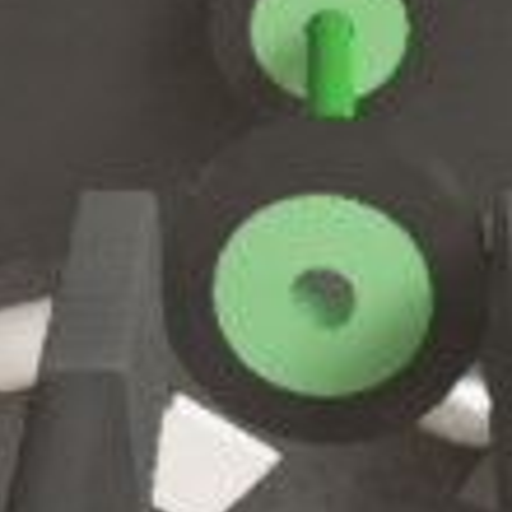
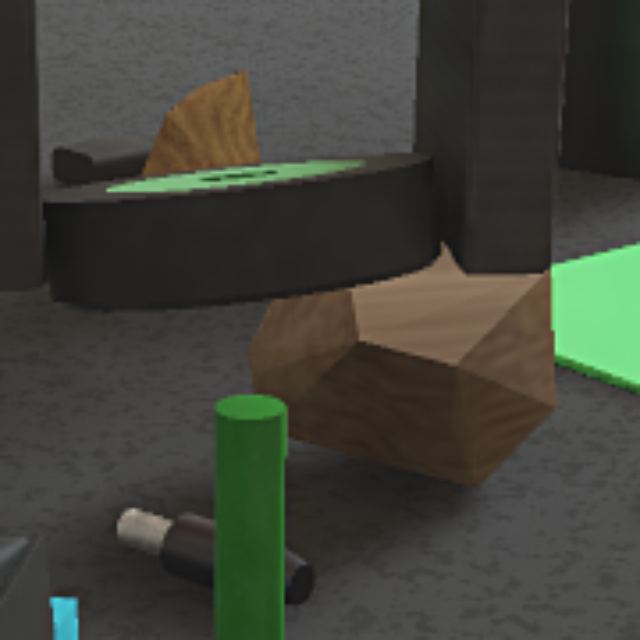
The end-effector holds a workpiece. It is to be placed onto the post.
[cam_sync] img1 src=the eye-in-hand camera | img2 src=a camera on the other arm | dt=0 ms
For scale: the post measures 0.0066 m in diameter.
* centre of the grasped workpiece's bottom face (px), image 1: (330, 265)
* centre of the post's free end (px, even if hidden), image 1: (329, 210)
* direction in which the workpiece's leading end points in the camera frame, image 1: [0.10, -0.42, 0.90]
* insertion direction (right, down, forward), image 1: [0.00, -0.59, 0.80]
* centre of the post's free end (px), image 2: (250, 406)
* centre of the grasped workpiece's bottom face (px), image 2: (249, 279)
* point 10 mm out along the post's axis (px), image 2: (249, 305)
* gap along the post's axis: 12.3 mm
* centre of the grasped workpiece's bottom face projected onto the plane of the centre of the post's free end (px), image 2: (249, 405)
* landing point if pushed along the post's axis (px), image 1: (330, 208)

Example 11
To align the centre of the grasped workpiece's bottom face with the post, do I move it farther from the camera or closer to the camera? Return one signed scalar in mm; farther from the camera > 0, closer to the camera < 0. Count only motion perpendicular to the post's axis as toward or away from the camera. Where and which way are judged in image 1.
0.3

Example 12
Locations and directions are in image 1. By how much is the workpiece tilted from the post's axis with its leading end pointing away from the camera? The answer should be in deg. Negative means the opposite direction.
12

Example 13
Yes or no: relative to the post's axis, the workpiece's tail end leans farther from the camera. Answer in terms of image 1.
no
